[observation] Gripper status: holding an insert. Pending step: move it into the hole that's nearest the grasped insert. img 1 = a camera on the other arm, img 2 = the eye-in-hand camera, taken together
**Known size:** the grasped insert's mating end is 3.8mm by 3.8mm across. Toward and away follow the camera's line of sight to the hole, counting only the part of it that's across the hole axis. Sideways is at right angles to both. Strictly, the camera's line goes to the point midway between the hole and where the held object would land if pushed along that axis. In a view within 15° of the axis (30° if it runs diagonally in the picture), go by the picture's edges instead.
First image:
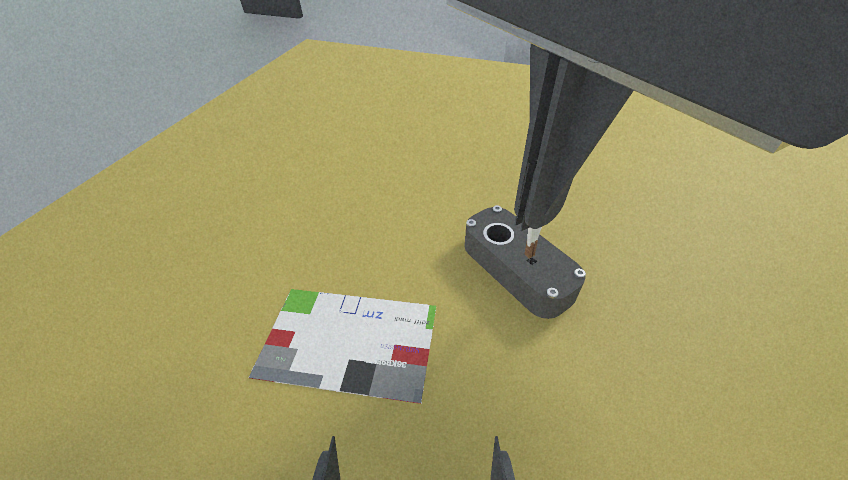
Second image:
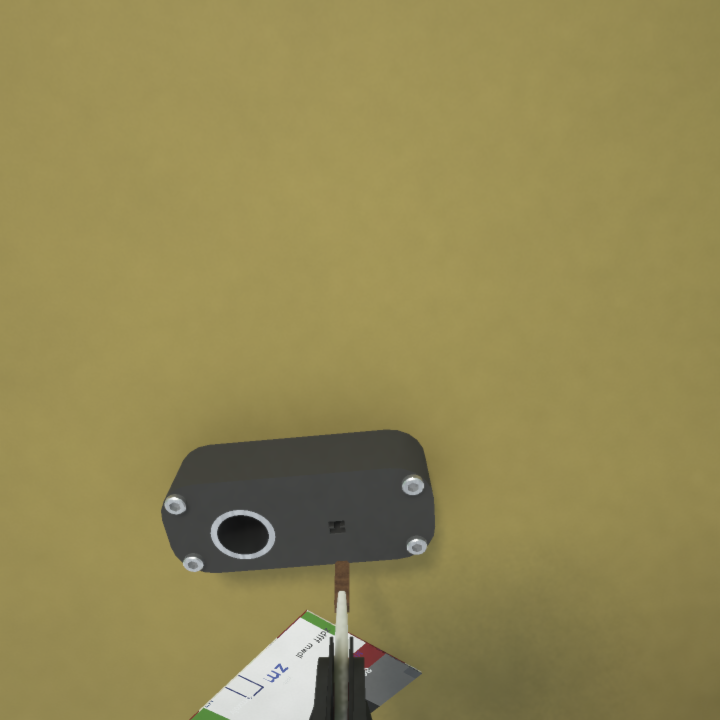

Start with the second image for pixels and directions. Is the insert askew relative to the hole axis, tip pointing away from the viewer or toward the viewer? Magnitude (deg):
4° toward
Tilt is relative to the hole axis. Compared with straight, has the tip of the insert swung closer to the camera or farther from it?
closer
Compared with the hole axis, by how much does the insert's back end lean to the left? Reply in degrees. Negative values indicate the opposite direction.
-1
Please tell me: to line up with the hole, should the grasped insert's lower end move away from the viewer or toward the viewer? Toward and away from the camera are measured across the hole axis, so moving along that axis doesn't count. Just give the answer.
toward
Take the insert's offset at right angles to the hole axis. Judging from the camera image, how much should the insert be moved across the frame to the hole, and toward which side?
2 mm toward the left
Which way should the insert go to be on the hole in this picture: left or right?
left
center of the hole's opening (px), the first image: (531, 260)
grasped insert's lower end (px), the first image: (529, 256)
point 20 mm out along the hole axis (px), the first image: (538, 235)
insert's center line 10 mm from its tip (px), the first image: (531, 243)
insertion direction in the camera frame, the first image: [0.03, 0.69, 0.72]
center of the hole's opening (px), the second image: (337, 527)
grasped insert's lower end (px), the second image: (342, 564)
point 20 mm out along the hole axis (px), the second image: (335, 585)
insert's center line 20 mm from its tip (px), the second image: (341, 633)
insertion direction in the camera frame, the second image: [0.00, -0.43, 0.90]
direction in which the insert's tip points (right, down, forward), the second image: [-0.01, -0.49, 0.87]
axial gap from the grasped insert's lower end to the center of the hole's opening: 0.008 m
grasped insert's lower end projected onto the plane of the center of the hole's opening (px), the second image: (342, 541)
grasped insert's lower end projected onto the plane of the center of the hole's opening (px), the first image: (526, 266)
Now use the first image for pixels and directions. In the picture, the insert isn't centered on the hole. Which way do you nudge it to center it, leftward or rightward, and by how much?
Rightward, 2 mm
